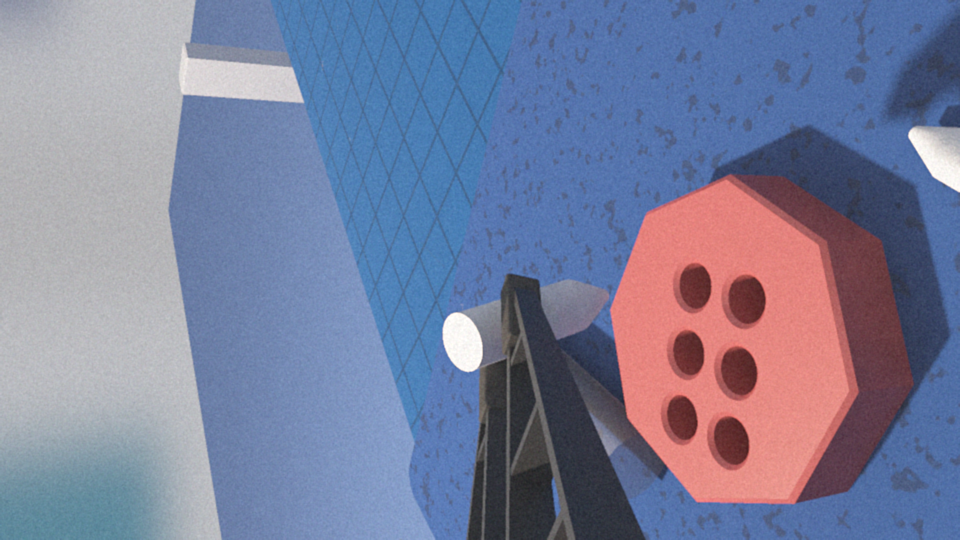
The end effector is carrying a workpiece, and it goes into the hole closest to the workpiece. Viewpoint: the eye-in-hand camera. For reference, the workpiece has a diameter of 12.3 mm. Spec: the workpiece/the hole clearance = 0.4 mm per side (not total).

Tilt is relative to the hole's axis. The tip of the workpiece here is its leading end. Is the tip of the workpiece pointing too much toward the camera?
No
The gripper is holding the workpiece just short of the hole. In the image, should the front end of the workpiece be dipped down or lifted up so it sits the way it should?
down
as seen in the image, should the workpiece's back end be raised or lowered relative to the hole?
it should be raised.
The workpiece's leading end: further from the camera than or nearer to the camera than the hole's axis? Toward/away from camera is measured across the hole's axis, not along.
further
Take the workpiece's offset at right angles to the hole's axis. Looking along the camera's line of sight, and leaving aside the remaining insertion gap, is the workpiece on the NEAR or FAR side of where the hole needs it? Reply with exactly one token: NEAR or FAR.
FAR
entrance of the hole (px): [743, 299]
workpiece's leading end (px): [604, 295]
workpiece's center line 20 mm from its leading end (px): [546, 314]
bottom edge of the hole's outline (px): [744, 324]
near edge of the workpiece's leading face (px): [608, 294]
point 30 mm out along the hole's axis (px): [653, 304]
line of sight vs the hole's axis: 44°
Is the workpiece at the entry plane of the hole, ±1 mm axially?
no
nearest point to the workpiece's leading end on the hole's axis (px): [609, 306]
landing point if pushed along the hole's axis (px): [736, 288]
